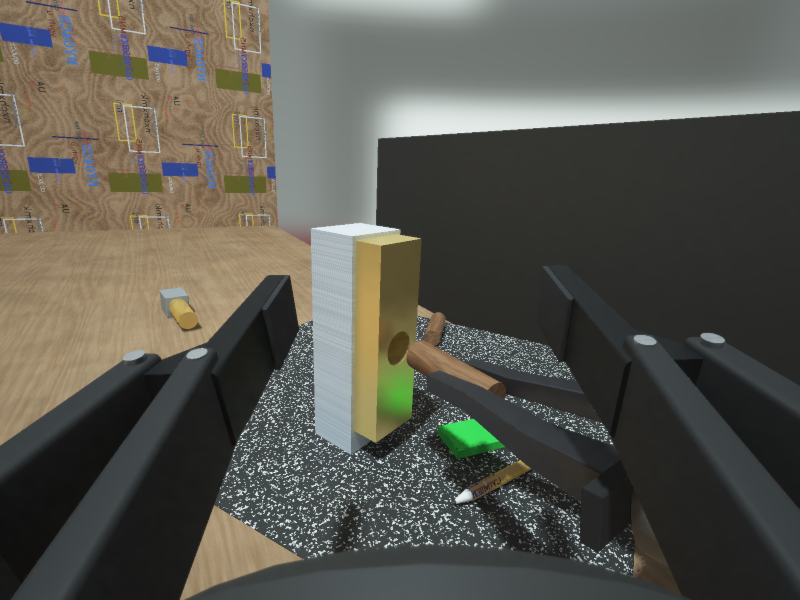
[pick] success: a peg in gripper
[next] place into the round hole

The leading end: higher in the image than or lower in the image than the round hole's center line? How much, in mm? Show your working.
Leading end at (418, 354), round hole at (398, 348)
Gap along the axis ≈ 12.4 mm
Pushed straight in, it lands at (401, 348)
Its miss has a component of 1.3 px toward the top of the picture
Scale that way ≈ 1.68 px/mm
Offset = 1.3 / 1.68 = 0.8 mm
So: Higher, 0.8 mm
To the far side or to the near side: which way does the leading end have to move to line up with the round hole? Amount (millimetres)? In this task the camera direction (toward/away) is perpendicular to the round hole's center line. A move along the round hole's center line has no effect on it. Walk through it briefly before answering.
Leading end at (418, 354), round hole at (398, 348)
Gap along the axis ≈ 12.4 mm
Pushed straight in, it lands at (401, 348)
Its miss has a component of 2.3 px to the far side
Scale that way ≈ 0.93 px/mm
Offset = 2.3 / 0.93 = 2.5 mm
So: Near side, 2.5 mm
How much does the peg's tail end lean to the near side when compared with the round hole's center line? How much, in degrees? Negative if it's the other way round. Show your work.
If it were straight, the peg would be seen about 59° from end-on
It's seen about 46° from end-on
Its tail end leans 59 - 46 = 13° to the near side, so its leading end points to the far side
So: 13
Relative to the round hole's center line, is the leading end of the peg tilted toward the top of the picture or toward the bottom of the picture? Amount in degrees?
Up, 8°
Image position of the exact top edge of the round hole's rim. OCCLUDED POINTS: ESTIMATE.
(405, 331)
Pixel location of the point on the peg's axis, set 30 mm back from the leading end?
(453, 375)
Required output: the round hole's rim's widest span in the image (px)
36 px
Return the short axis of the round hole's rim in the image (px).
20 px
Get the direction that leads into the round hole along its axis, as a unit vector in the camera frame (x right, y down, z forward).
[-0.79, -0.22, 0.58]
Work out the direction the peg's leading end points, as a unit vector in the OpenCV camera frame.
[-0.60, -0.27, 0.75]
